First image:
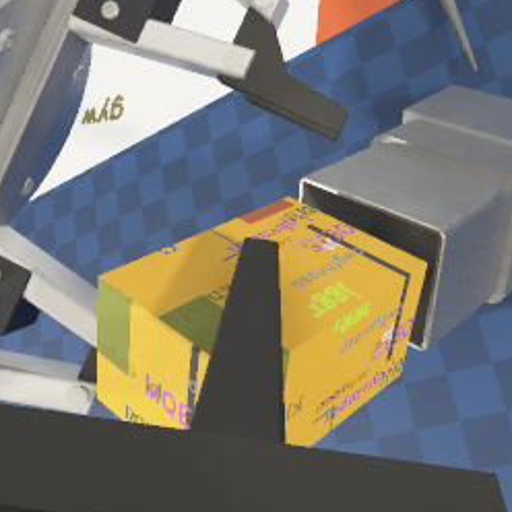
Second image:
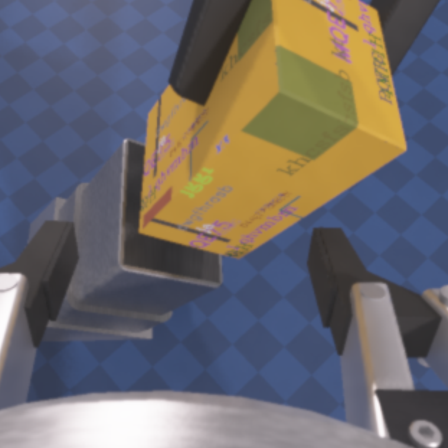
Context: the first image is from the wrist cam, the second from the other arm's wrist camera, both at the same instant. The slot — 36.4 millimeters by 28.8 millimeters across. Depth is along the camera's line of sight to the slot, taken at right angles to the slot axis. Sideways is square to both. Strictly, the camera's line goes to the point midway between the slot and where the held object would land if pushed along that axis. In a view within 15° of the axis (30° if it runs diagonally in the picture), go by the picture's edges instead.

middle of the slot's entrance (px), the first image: (360, 262)
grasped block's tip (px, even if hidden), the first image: (344, 282)
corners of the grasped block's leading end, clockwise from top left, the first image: (291, 198), (426, 263), (400, 370), (277, 297)
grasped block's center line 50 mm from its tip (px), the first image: (173, 383)
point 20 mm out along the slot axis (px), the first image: (303, 296)
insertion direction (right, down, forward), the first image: [0.72, -0.31, 0.63]
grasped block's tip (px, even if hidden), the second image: (192, 186)
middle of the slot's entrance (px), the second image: (174, 212)
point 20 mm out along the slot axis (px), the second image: (215, 179)
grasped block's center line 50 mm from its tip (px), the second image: (324, 56)
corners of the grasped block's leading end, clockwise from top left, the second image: (149, 117), (234, 149), (236, 257), (140, 232)
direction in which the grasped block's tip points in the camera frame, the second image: [-0.50, 0.39, 0.78]
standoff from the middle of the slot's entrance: 10 mm
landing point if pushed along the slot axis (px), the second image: (173, 202)
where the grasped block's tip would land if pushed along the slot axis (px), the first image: (371, 265)
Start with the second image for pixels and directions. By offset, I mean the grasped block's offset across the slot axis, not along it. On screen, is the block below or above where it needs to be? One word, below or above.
above
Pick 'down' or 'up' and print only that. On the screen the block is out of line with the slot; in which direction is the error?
up
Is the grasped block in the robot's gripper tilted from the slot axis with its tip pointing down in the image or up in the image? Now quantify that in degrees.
down, 3 degrees
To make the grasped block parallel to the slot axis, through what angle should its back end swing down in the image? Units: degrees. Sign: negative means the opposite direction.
+3
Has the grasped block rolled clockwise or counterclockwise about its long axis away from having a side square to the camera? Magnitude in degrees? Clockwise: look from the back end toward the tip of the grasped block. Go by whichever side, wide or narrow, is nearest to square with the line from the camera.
counterclockwise, 36 degrees
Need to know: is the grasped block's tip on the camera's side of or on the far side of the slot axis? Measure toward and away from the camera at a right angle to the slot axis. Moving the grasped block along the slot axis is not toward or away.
far side
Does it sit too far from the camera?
Yes.
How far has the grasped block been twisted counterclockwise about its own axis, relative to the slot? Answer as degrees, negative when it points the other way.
-3
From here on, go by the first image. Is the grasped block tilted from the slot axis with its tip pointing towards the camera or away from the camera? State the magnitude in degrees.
away, 3 degrees
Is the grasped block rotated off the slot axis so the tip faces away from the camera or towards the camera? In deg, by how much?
away, 3 degrees
